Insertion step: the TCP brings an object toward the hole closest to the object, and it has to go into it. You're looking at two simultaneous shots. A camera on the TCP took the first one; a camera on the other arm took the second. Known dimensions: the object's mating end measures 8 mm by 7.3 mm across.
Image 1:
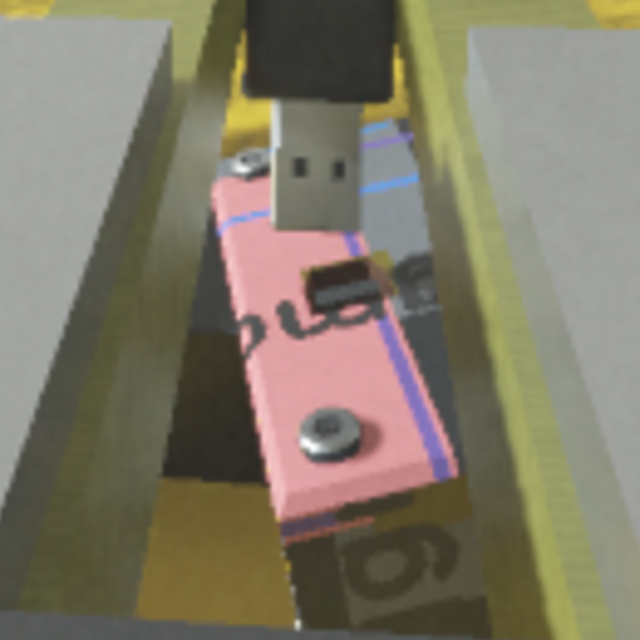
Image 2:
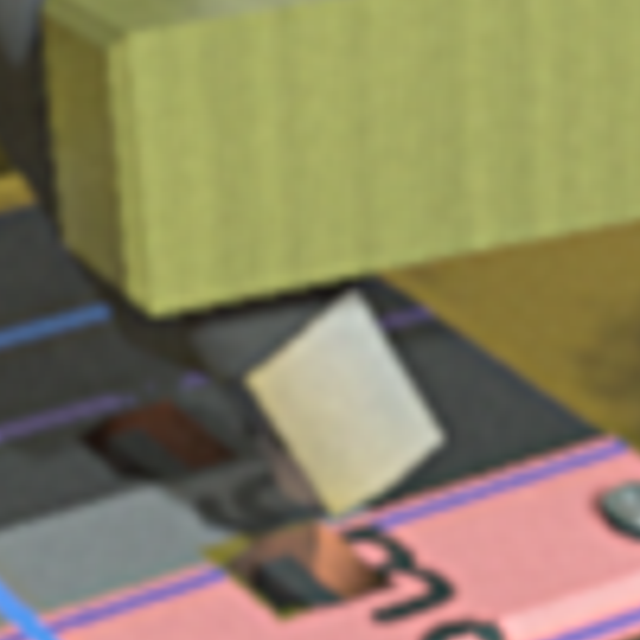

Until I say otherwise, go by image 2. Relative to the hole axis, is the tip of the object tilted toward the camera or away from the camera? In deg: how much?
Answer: 3 degrees away

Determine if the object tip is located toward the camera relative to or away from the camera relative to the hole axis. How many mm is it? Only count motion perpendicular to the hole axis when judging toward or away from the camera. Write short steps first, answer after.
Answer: Image 2: tip at (359, 467), hole at (305, 571)
Image 1: tip at (312, 230), hole at (345, 284)
Let g be the gap along the axis, d the offset away from image 2's camera, and s the offset to the right in image 2
s ≈ 2.8 mm
In image 2 it looks 5.9 mm out along the axis: 0.85 g + 0.53 d = 5.9
In image 1 it looks -2.1 mm across the axis (right is positive): 0.86 d - 0.5 s = -2.1
Solving: g = 7.4 mm, d = -0.8 mm
=> 0.8 mm toward

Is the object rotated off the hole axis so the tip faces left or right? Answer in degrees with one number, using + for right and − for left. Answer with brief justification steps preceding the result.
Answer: Tip at (359, 467)
10 mm back along its center line: (274, 330)
If it were straight, that would be at (369, 308)
The difference has a component of 93.0 px left
At about 18.35 px/mm, that's 93.0 / 18.35 = 5.1 mm
Its upper end leans asin(5.1 / 10) = 31° that way, so its tip points right
=> 31
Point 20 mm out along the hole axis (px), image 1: (310, 97)
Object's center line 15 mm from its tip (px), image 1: (316, 69)
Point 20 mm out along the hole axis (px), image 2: (320, 257)
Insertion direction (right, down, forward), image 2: [-0.03, 0.80, 0.59]
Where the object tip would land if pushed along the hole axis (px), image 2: (352, 581)
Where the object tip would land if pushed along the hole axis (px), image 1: (325, 300)

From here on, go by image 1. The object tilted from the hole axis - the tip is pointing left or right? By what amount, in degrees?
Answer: 13 degrees left

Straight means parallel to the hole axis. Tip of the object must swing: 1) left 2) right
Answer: 2
